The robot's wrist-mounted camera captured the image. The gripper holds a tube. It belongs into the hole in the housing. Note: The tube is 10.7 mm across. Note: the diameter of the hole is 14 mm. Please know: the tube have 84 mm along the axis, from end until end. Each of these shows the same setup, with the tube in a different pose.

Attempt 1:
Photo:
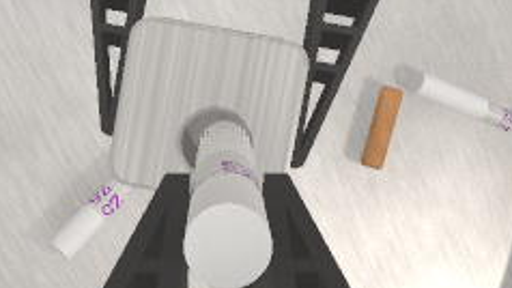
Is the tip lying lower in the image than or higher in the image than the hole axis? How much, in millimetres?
0.0 mm

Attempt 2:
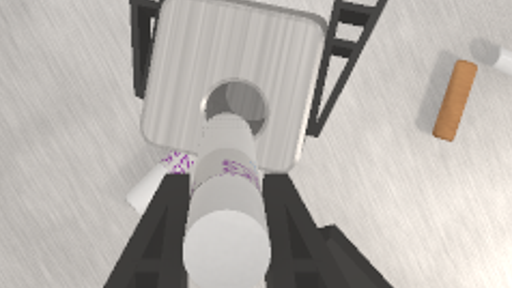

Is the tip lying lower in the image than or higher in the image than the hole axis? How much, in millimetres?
Lower, 2.8 mm

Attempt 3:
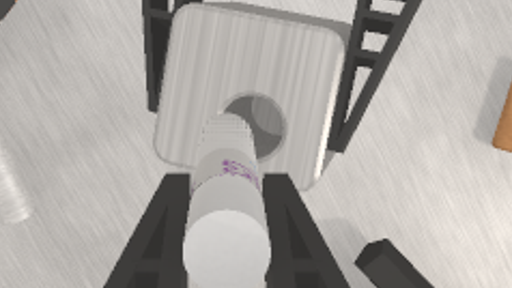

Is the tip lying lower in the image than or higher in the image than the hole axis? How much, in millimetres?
Lower, 0.9 mm

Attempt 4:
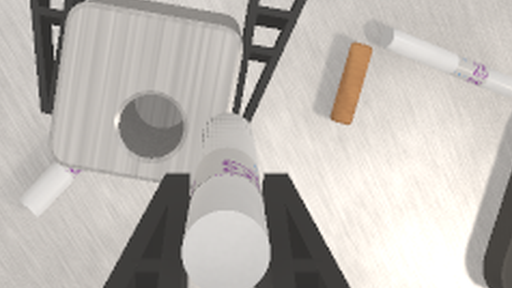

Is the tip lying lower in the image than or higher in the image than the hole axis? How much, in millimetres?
Lower, 0.9 mm

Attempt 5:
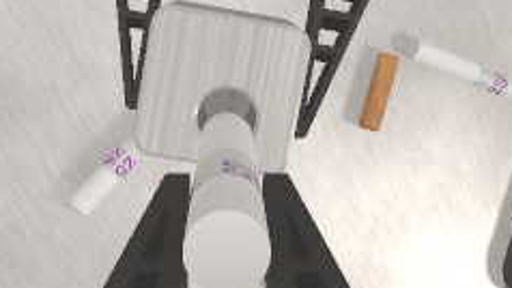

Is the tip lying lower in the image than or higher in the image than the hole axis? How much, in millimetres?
0.0 mm

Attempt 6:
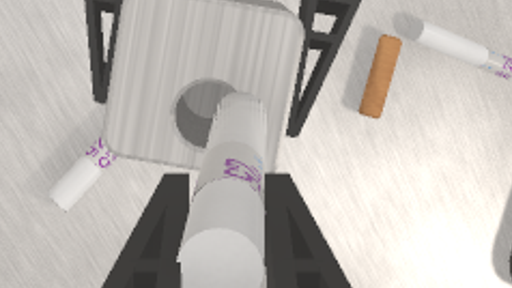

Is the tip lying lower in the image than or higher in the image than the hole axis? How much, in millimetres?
Higher, 0.1 mm

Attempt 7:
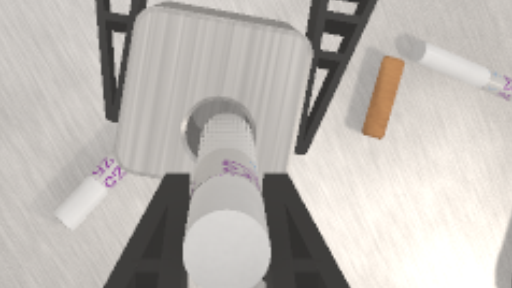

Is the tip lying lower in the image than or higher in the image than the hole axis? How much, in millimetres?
Lower, 0.4 mm

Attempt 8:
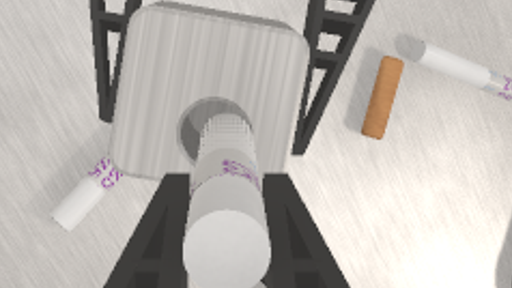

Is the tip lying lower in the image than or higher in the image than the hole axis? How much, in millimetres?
Lower, 0.6 mm
